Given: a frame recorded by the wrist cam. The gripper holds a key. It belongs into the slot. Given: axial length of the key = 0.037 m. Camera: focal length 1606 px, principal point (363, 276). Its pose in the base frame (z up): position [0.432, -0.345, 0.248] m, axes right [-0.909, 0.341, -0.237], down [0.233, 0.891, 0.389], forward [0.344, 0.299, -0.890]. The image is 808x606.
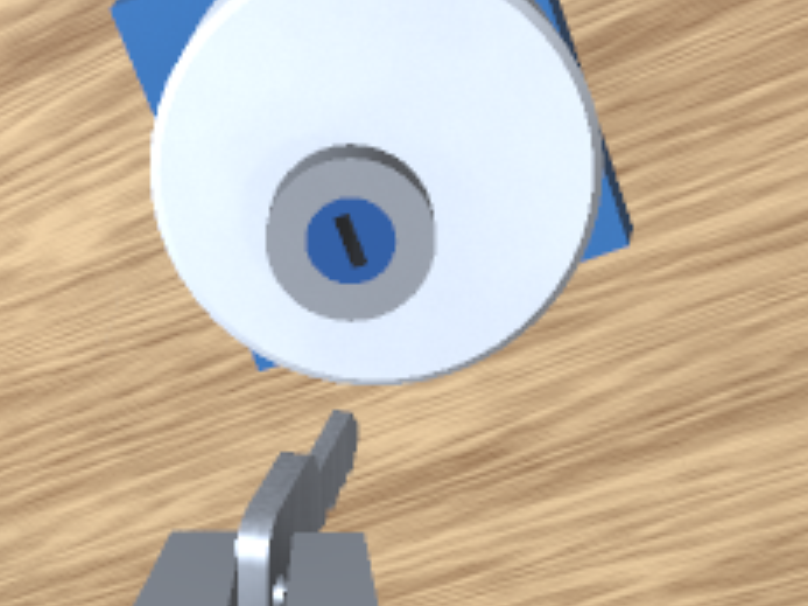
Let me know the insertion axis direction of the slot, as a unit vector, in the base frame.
[0.25, 0.00, -0.97]
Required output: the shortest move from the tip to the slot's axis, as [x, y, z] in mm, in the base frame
[0.4, -0.1, 0.1]
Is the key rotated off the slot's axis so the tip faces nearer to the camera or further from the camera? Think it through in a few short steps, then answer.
Tip at (349, 432)
30 mm back along its center line: (274, 571)
If it were straight, that would be at (346, 557)
The difference has a component of 20.1 px further from the camera
At about 9.07 px/mm, that's 20.1 / 9.07 = 2.2 mm
Its tail end leans asin(2.2 / 30) = 4° that way, so its tip points nearer to the camera
So: nearer
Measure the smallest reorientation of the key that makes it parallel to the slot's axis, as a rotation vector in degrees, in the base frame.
[-1, -14, 0]
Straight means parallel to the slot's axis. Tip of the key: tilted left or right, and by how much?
Right by 14°
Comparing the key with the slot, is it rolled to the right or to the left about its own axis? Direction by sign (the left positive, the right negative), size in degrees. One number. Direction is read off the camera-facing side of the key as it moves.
-21
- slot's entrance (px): (350, 241)
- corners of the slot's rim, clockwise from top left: (333, 218), (348, 213), (367, 263), (352, 269)
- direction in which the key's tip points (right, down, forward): [0.24, -0.37, 0.90]
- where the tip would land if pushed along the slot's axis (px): (353, 241)
